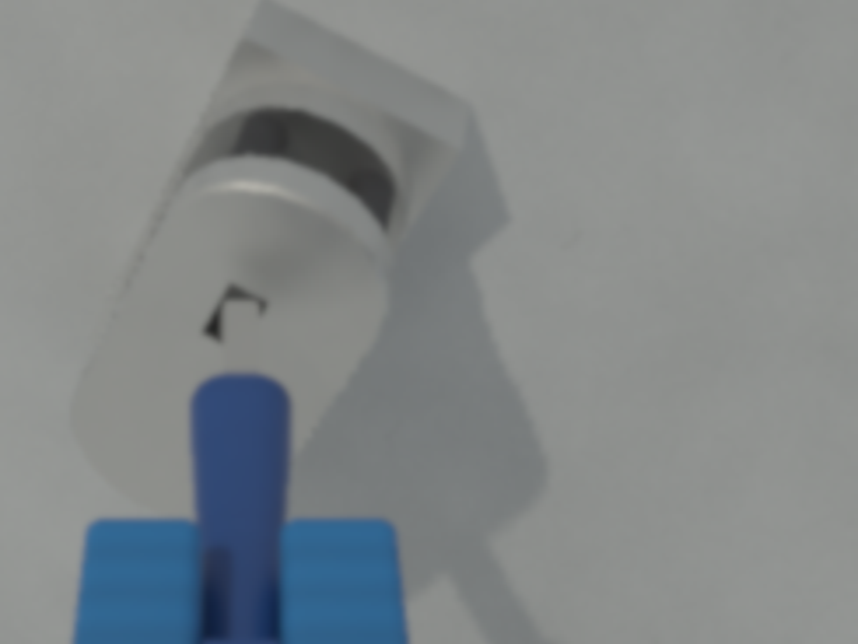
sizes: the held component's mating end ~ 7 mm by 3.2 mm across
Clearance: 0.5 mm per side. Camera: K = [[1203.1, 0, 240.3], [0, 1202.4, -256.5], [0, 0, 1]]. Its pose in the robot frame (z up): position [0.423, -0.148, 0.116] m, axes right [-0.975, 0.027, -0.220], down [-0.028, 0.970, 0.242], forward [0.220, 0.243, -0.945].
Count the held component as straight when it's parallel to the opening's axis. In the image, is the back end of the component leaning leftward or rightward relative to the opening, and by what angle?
Rightward, 13.0°

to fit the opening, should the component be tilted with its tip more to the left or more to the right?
right

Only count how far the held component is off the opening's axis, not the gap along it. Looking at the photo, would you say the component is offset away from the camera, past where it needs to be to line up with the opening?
No

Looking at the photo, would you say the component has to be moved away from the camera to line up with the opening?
Yes

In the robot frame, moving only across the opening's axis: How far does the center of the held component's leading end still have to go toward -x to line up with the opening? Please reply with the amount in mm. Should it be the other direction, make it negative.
-1.8

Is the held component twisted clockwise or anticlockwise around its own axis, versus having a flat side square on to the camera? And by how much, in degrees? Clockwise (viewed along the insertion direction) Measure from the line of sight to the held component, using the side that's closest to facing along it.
0.0°

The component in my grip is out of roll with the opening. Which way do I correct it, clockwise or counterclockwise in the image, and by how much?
Clockwise, by 23.4°.

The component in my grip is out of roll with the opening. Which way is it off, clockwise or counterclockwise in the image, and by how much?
Counterclockwise, by 23.4°.

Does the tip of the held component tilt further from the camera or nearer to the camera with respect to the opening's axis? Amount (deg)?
Further, 12.2°

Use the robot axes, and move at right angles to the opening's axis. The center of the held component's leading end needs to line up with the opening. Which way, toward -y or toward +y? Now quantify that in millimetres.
+y, 2.8 mm

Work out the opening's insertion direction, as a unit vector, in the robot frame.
[-0.06, -0.12, -0.99]

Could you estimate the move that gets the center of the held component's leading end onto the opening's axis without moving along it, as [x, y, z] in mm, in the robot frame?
[1.8, 2.8, -0.5]

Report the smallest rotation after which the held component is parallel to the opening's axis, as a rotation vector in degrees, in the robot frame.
[-8, 16, -2]
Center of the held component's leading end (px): [240, 328]
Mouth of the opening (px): [234, 318]
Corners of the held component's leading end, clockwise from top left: [226, 301], [255, 301], [254, 354], [226, 354]
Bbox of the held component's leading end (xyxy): [226, 301, 255, 354]
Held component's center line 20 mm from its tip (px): [240, 512]
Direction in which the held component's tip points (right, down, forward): [0.00, -0.23, 0.97]
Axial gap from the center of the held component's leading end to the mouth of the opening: 3.6 mm
